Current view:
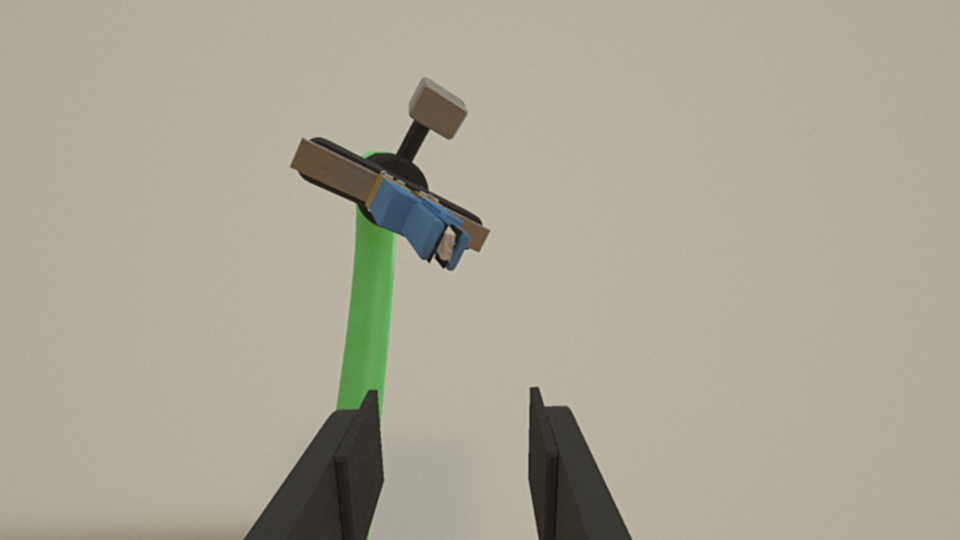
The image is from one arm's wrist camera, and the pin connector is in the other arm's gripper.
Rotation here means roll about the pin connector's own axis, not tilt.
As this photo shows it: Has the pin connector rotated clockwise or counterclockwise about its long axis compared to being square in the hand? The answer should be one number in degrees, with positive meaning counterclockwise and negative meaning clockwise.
17
